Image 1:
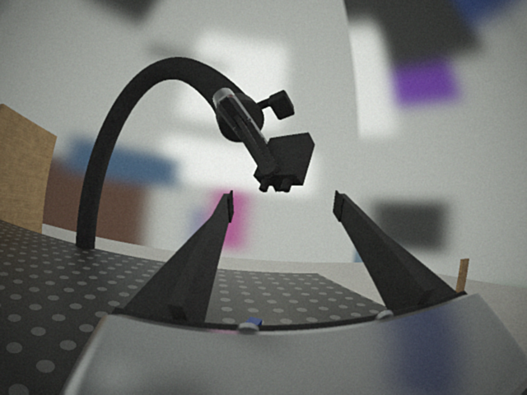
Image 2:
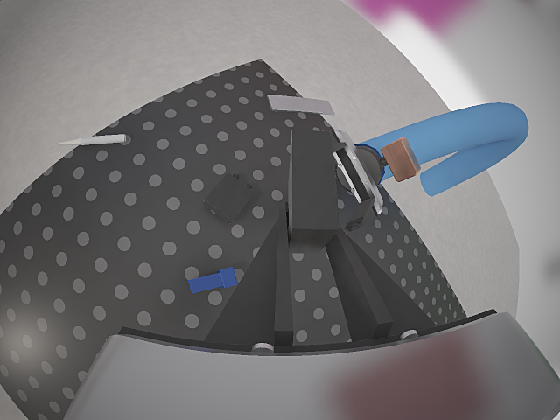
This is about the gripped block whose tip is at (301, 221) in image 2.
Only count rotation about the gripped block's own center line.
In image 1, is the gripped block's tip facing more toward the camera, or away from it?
Toward
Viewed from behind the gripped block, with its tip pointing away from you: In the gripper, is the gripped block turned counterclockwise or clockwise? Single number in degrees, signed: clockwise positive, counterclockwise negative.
+1.2
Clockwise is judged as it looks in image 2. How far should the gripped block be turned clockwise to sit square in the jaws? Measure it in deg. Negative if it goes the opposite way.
-1.2
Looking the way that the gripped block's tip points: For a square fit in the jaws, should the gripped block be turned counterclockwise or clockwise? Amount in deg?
Counterclockwise, 1.2°
